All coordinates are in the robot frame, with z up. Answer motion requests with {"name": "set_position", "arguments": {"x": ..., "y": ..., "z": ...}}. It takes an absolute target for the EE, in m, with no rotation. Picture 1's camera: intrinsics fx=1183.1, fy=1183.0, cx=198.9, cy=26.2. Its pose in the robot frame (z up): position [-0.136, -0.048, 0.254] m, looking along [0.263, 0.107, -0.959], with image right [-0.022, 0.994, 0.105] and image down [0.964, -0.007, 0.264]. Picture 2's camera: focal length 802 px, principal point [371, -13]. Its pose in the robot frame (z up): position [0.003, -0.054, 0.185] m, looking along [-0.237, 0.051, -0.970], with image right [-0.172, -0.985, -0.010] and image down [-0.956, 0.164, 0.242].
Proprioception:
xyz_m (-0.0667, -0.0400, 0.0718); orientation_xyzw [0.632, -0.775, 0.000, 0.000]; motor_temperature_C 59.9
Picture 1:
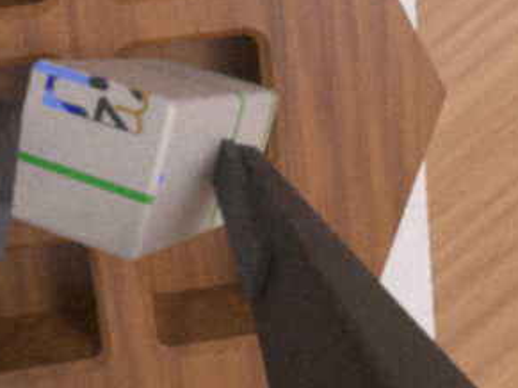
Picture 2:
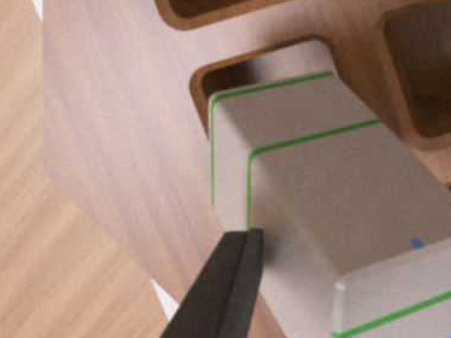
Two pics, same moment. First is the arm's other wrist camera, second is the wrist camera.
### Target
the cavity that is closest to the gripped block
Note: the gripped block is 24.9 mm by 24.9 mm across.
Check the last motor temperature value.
59.9 C

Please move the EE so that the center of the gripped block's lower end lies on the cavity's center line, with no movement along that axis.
{"name": "set_position", "arguments": {"x": -0.0683, "y": -0.0403, "z": 0.0718}}

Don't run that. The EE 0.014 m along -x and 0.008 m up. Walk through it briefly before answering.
Now at (-0.0667, -0.0400, 0.0718)
Move by (-0.0140, 0.0000, 0.0080)
x: -0.0667 - 0.0140 = -0.0807
y: -0.0400 + 0.0000 = -0.0400
z: 0.0718 + 0.0080 = 0.0798
Final answer: {"name": "set_position", "arguments": {"x": -0.0807, "y": -0.0400, "z": 0.0798}}
